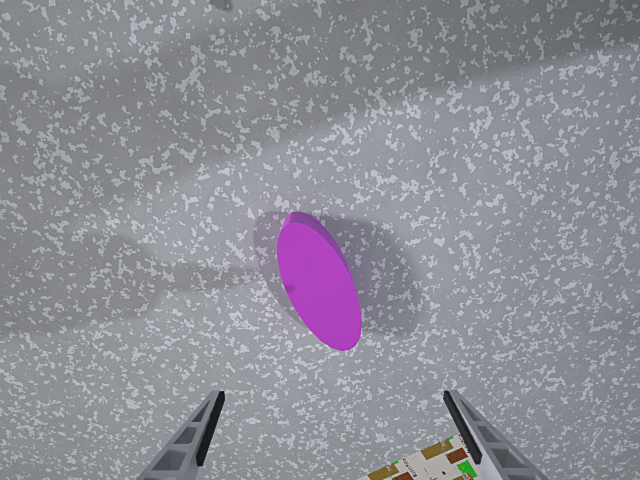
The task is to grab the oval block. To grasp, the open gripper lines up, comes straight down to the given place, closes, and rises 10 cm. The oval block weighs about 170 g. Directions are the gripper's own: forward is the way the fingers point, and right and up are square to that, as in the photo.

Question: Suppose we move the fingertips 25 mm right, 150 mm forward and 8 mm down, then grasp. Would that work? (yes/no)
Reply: no

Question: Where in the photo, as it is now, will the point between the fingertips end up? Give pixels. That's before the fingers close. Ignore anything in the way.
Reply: (351, 275)

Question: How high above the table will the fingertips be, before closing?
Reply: 9 mm

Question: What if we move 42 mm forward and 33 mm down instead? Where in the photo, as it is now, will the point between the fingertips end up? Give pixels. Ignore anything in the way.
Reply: (329, 386)

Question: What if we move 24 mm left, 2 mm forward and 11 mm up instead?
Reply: (280, 369)

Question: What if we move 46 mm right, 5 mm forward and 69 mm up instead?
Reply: (454, 244)

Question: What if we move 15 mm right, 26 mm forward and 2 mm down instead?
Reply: (359, 360)

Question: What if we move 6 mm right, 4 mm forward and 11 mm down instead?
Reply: (345, 407)

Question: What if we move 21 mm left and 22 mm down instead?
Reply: (287, 432)

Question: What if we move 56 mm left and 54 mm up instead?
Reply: (196, 282)

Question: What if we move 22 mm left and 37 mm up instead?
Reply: (283, 321)
